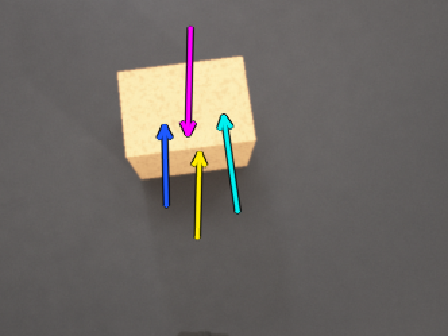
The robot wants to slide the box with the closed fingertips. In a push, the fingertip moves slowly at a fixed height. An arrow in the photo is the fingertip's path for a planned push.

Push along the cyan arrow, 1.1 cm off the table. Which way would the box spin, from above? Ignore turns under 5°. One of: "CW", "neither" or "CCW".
CCW
